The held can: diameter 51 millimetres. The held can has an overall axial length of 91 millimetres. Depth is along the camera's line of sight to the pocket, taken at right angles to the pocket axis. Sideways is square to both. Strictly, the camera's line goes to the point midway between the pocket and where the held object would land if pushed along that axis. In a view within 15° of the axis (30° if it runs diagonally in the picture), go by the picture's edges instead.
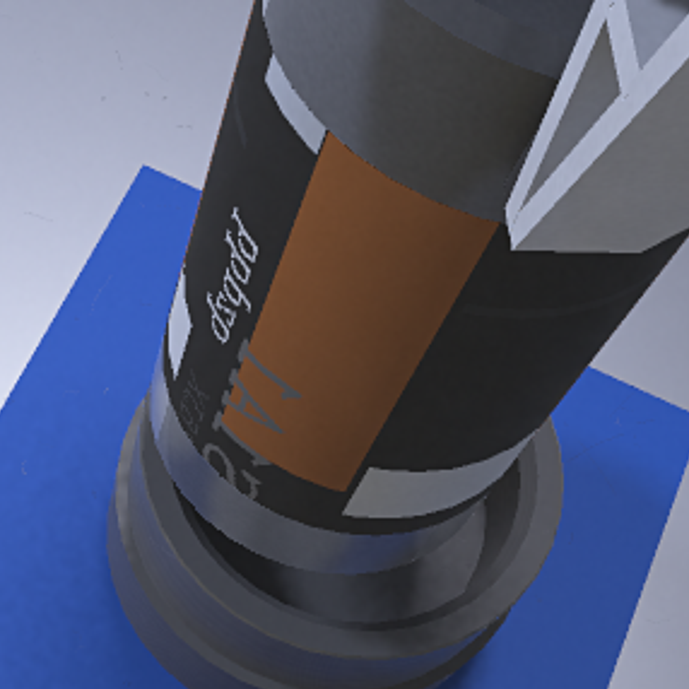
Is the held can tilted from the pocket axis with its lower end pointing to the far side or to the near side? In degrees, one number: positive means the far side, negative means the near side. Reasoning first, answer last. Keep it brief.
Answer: Lower end at [318, 424]
50 mm back along its center line: [436, 187]
If it were straight, that would be at [423, 223]
The difference has a component of 39.9 px to the far side
At about 7.29 px/mm, that's 39.9 / 7.29 = 5.5 mm
Its upper end leans asin(5.5 / 50) = 6° that way, so its lower end points to the near side
=> -6
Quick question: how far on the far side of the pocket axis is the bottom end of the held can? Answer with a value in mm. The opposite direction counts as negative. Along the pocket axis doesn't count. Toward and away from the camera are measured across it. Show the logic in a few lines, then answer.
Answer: Lower end at [318, 424], pocket at [353, 452]
Gap along the axis ≈ 10.6 mm
Pushed straight in, it lands at [302, 455]
Its miss has a component of 26.8 px to the near side
Scale that way ≈ 5.73 px/mm
Offset = 26.8 / 5.73 = 4.7 mm
=> -4.7
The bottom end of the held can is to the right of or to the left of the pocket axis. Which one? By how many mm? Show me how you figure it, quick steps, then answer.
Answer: Lower end at [318, 424], pocket at [353, 452]
Gap along the axis ≈ 10.6 mm
Pushed straight in, it lands at [302, 455]
Its miss has a component of 43.1 px left
Scale that way ≈ 6.5 px/mm
Offset = 43.1 / 6.5 = 6.6 mm
=> Left, 6.6 mm
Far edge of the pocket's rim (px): [425, 323]
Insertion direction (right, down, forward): [-0.08, 0.34, 0.94]
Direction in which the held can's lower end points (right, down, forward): [-0.12, 0.43, 0.89]
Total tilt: 6°
